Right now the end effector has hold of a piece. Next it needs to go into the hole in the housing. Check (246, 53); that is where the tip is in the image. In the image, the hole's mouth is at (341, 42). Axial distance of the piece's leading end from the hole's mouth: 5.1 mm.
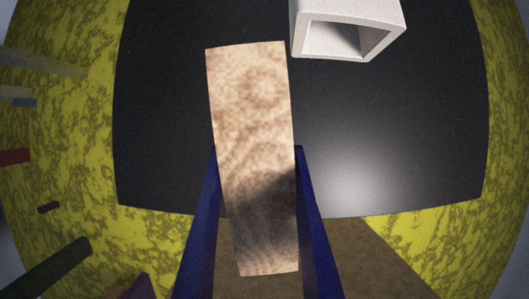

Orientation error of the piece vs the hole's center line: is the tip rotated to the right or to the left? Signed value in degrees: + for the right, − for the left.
-4
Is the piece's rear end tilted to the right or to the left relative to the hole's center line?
right
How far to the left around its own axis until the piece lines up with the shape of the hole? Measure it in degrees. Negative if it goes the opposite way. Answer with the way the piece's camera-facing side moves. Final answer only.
6
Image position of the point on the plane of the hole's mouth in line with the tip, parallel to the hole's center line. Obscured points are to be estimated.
(246, 39)
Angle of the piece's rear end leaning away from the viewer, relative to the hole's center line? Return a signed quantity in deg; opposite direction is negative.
10
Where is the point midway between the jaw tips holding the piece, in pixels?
(257, 151)
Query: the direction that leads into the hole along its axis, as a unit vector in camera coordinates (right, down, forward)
[0.01, -1.00, -0.06]
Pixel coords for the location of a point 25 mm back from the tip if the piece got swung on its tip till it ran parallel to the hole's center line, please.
(244, 133)
